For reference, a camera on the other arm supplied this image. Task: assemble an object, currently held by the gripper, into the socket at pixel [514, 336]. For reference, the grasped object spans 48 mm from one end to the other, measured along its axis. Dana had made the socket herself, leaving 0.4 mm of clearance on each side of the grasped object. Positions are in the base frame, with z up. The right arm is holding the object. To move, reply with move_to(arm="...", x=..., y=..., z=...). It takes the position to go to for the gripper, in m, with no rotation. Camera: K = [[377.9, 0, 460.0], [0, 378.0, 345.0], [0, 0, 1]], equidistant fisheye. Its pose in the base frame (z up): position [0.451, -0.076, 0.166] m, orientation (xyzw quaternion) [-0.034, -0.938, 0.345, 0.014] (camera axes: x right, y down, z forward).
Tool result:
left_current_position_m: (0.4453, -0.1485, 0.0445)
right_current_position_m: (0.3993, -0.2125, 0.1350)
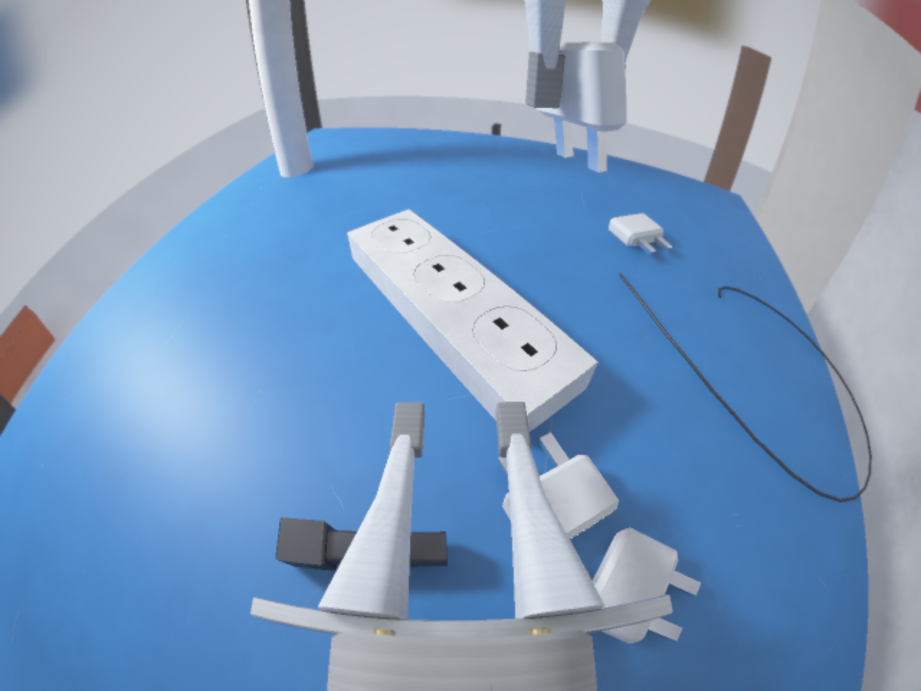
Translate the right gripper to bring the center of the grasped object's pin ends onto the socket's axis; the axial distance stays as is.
move_to(arm="right", x=0.4189, y=-0.2026, z=0.1350)
